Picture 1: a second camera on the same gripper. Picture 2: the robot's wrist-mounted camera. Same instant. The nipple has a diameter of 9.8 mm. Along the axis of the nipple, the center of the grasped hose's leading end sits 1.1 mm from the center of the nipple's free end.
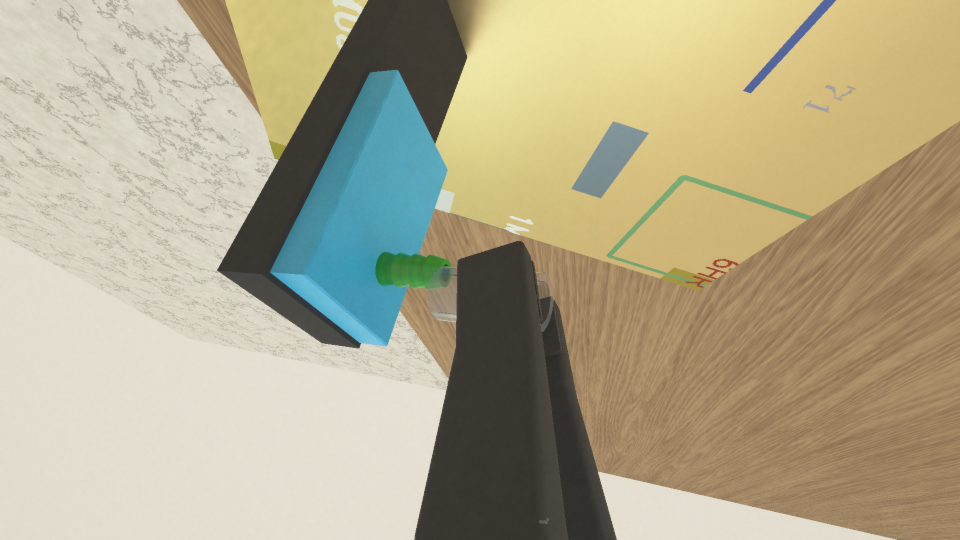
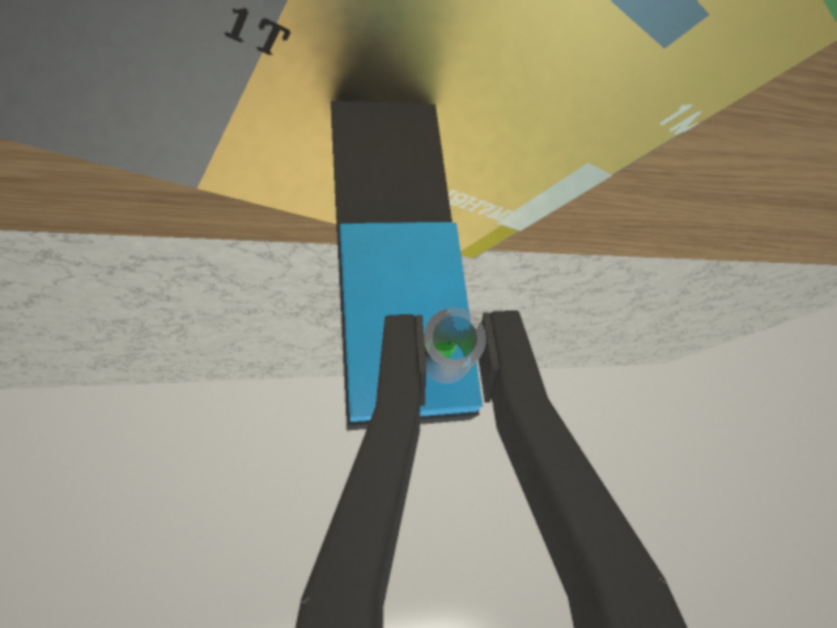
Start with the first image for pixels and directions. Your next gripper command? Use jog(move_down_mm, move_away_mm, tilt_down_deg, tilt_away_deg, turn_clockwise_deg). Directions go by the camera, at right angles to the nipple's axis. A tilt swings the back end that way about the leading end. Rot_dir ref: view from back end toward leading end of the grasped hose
jog(-5.4, 3.3, 0, 9, 0)
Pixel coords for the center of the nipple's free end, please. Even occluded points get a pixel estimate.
(445, 273)
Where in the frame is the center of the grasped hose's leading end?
(442, 293)
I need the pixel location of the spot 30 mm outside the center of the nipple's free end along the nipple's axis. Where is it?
(555, 280)
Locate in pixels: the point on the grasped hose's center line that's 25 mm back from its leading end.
(529, 301)
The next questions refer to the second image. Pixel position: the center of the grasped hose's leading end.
(445, 358)
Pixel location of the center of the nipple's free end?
(443, 338)
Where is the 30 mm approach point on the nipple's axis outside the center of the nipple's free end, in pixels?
(469, 300)
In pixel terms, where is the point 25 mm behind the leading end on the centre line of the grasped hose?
(453, 340)
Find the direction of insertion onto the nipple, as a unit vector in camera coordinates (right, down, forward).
[-0.15, 0.34, 0.93]
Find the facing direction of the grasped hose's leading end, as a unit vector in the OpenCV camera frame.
[-0.02, 0.26, 0.96]
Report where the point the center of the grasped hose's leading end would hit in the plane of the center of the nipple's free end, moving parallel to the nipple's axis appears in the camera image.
(444, 359)
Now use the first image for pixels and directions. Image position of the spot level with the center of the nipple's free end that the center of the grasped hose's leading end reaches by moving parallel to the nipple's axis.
(438, 293)
